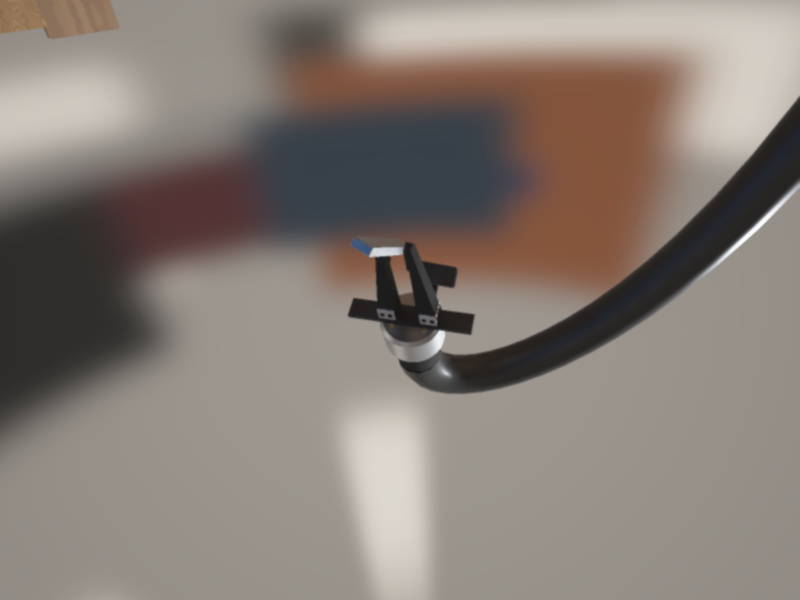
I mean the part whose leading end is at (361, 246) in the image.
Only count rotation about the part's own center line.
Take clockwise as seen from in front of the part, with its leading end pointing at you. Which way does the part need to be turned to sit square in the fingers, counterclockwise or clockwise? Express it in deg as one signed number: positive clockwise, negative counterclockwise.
-23
